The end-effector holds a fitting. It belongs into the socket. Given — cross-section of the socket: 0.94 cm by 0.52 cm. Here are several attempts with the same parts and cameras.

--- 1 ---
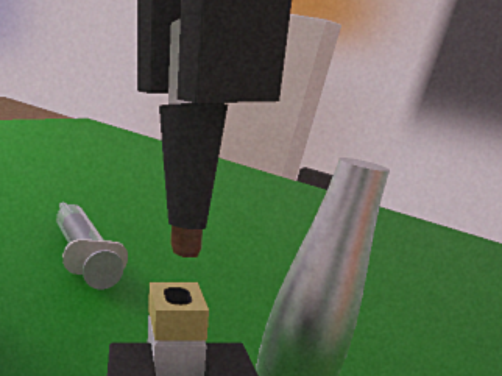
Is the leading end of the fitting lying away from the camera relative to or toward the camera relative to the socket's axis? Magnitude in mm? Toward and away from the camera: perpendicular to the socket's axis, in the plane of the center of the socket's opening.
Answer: toward, 6.1 mm
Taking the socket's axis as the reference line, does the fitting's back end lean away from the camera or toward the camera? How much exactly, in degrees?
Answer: away, 9.2 degrees
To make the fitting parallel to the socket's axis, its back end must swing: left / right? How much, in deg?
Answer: right, 0.6 degrees
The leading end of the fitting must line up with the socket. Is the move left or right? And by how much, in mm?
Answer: left, 1.1 mm
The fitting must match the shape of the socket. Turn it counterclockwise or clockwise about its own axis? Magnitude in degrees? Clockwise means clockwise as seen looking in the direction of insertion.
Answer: clockwise, 13.8 degrees
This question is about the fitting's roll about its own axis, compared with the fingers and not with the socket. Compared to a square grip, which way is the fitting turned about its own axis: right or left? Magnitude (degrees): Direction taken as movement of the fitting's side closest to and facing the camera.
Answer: left, 0.1 degrees

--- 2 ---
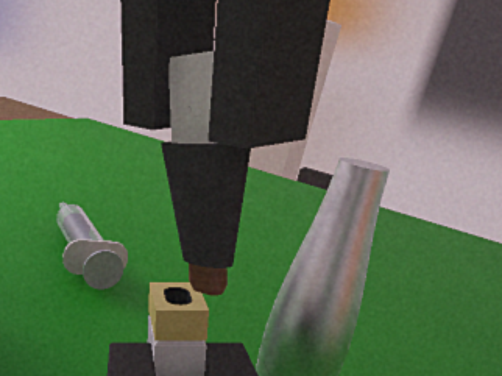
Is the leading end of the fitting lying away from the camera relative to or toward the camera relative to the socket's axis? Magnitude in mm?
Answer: toward, 9.2 mm
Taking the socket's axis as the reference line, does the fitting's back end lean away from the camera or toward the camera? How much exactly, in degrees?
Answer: away, 5.9 degrees
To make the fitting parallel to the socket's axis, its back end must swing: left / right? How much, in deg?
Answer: right, 5.1 degrees
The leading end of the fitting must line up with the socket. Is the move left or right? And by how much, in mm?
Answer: left, 6.1 mm
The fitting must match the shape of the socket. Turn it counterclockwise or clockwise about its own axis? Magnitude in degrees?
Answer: clockwise, 34.2 degrees
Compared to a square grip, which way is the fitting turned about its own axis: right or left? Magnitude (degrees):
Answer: left, 1.8 degrees

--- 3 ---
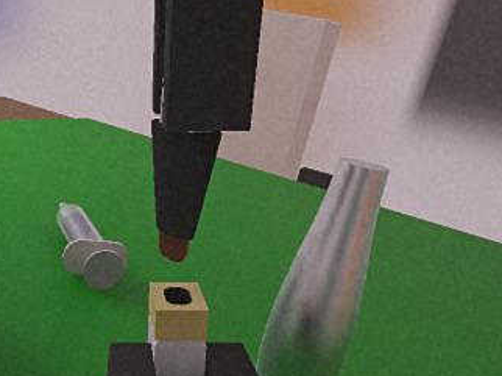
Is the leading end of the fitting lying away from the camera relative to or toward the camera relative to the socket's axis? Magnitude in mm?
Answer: away, 8.5 mm
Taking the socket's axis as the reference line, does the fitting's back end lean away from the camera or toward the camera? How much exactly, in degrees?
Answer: toward, 0.4 degrees
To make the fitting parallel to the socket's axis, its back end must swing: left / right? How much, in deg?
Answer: left, 2.8 degrees
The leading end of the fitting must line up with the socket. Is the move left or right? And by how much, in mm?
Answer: right, 1.6 mm
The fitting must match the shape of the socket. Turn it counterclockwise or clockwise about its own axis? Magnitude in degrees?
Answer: clockwise, 24.9 degrees
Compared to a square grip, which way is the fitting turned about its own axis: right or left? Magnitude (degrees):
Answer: right, 24.9 degrees

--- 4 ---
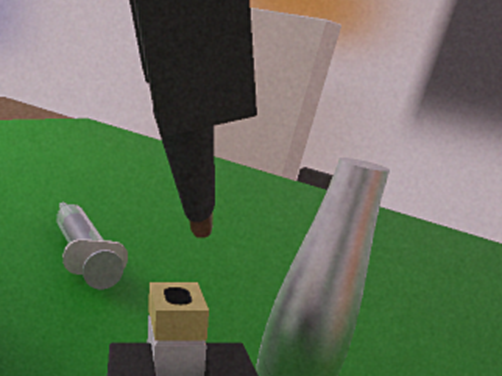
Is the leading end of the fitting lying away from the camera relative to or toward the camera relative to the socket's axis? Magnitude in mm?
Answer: away, 1.1 mm
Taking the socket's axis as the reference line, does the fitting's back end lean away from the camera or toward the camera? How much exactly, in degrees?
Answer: toward, 19.0 degrees
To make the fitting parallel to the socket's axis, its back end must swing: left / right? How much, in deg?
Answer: right, 10.2 degrees
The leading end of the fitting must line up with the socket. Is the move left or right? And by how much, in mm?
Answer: left, 4.4 mm
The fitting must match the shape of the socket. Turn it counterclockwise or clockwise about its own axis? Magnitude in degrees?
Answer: counterclockwise, 11.6 degrees
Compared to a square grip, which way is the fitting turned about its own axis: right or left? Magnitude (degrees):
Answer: left, 11.6 degrees

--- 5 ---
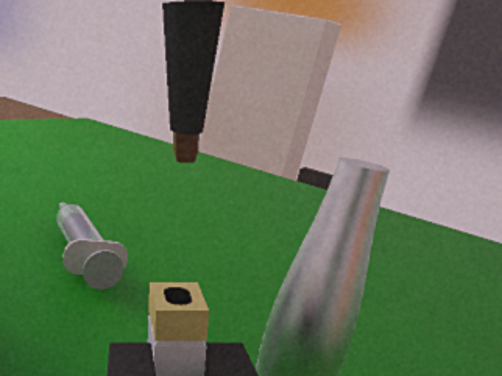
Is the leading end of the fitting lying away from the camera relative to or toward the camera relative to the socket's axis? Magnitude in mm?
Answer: 0.0 mm
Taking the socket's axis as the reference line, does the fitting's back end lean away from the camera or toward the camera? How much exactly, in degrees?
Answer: 0.0 degrees
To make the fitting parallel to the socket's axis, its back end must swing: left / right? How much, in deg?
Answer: 0.0 degrees
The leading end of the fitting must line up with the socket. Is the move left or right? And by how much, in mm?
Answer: 0.0 mm
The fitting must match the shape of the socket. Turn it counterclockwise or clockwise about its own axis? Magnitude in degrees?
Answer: 0.0 degrees
